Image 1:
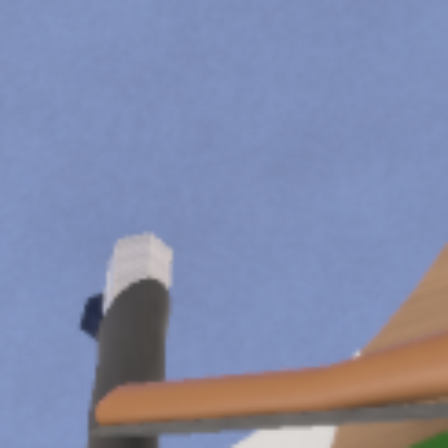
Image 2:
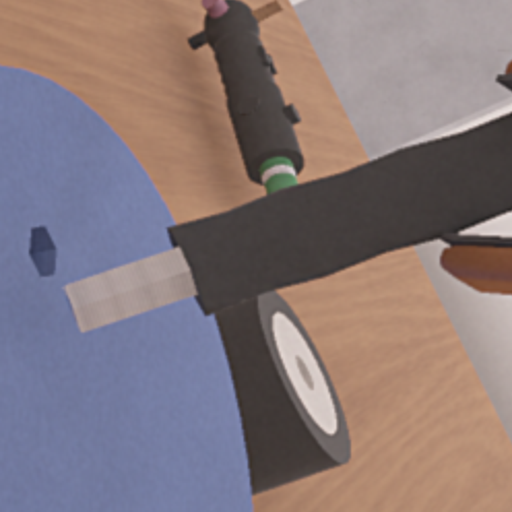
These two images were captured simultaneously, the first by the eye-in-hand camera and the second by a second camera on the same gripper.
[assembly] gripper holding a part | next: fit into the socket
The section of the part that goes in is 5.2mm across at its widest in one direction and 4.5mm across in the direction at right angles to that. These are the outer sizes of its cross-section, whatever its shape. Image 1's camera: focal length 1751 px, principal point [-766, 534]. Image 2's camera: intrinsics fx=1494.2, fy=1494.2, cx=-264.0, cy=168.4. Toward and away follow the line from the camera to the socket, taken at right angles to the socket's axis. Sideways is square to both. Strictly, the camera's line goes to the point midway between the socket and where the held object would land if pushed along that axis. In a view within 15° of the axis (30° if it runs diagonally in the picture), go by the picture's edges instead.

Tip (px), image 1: [140, 255]
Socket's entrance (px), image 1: [108, 315]
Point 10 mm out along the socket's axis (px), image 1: [162, 343]
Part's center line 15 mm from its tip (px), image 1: [130, 353]
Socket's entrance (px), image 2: [43, 251]
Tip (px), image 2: [71, 309]
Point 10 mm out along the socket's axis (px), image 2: [140, 234]
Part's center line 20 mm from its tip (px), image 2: [286, 237]
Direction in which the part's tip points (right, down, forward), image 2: [-0.93, 0.33, 0.12]
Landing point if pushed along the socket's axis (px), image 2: [39, 314]
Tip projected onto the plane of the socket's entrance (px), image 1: [122, 247]
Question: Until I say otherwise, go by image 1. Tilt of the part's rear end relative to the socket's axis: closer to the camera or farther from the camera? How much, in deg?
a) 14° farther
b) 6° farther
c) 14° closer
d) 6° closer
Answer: c
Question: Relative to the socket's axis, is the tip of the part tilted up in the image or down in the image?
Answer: Up
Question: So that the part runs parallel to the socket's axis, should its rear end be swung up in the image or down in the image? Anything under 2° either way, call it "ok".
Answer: Up
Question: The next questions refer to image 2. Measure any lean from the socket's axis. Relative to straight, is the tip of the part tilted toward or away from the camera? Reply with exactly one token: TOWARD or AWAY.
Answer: TOWARD
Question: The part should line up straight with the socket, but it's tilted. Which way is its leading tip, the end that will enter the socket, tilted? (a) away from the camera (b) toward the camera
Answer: b
